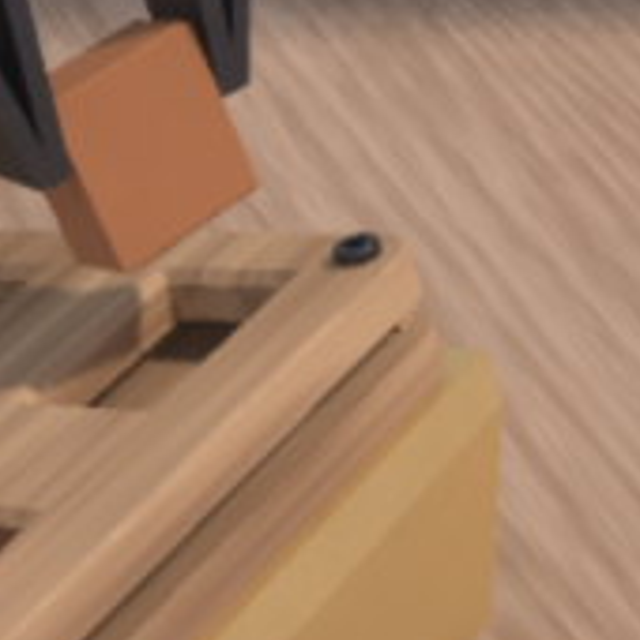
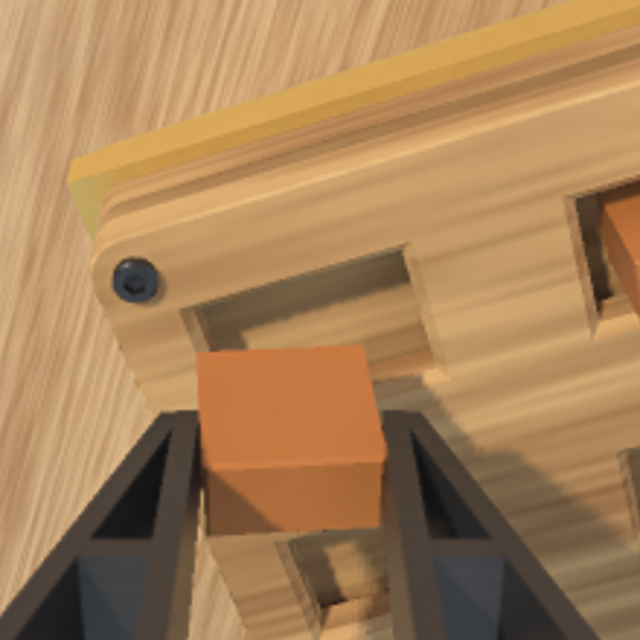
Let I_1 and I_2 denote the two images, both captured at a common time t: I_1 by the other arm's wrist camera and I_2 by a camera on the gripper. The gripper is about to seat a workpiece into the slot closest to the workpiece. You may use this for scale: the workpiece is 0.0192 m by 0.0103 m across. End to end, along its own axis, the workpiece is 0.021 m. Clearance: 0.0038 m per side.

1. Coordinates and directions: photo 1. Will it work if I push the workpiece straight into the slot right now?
No. Swing the workpiece's back end 4° right and 3° to the near side, pivoting on its leading end. Turn it 17° counterclockwise, as seen from its back end. Move the workpiece 6 mm left. Then guide it straight in.
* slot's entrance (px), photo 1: (156, 335)
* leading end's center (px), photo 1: (170, 228)
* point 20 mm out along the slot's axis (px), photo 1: (96, 176)
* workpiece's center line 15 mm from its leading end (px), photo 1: (114, 107)
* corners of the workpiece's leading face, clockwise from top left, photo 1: (85, 266), (208, 184), (254, 190), (129, 275)
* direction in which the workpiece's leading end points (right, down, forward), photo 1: [0.37, 0.82, 0.43]
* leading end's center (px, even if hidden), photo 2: (279, 381)
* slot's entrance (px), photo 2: (317, 345)
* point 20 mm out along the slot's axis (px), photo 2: (328, 437)
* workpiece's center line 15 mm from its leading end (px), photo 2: (290, 464)
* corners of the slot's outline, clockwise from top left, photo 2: (193, 316), (403, 255), (437, 373), (239, 429)
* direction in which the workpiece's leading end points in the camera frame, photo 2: [-0.09, -0.62, 0.78]
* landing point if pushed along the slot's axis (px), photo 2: (276, 333)
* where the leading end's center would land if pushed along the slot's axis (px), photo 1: (202, 315)
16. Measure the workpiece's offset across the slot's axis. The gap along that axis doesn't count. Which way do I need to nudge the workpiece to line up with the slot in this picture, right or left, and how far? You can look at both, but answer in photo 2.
Right, 5 mm
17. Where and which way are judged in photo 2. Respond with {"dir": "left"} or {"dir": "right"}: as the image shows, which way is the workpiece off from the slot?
{"dir": "left"}
